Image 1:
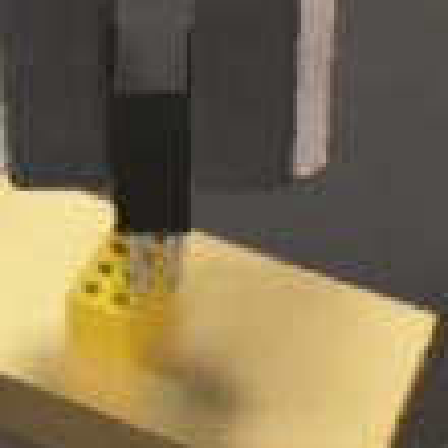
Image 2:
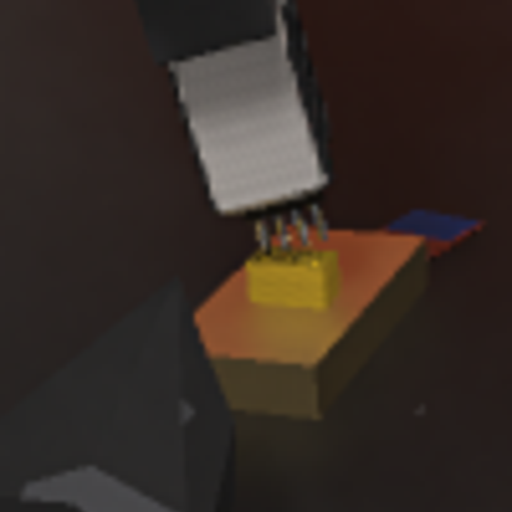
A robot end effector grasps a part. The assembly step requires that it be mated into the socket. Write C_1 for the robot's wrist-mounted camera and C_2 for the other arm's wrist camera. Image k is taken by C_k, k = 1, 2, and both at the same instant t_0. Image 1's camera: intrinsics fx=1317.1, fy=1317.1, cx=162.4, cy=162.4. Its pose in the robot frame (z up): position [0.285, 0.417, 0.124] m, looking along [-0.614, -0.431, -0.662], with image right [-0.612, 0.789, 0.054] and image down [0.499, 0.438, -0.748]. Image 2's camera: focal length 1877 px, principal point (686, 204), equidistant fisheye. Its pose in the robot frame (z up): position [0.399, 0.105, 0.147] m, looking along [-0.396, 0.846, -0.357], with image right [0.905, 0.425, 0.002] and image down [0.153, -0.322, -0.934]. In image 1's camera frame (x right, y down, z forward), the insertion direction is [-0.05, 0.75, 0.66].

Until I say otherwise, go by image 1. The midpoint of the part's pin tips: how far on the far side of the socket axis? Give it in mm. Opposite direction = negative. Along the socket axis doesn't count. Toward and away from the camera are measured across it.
-1
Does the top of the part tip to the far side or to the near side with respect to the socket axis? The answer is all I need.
Far side
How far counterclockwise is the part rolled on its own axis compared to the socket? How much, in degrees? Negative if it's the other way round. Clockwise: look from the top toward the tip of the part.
22.6
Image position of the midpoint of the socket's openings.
(127, 262)
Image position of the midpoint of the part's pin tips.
(156, 260)
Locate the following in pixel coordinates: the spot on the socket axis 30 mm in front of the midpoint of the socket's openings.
(138, 46)
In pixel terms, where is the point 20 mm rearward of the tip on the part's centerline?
(152, 99)
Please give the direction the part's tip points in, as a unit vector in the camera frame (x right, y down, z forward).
[0.02, 0.87, 0.50]
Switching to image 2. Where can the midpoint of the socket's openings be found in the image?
(292, 256)
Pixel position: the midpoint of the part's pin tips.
(296, 242)
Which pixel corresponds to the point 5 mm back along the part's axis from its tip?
(288, 218)
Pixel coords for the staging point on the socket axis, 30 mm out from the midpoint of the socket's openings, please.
(280, 99)
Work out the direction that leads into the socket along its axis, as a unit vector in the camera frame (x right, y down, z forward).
[0.00, 0.93, 0.36]
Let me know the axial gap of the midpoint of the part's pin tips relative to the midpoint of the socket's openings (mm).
1 mm
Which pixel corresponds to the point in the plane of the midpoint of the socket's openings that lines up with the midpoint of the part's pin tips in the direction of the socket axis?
(296, 250)
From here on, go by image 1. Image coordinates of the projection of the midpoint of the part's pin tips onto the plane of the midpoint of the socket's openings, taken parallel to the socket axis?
(155, 269)
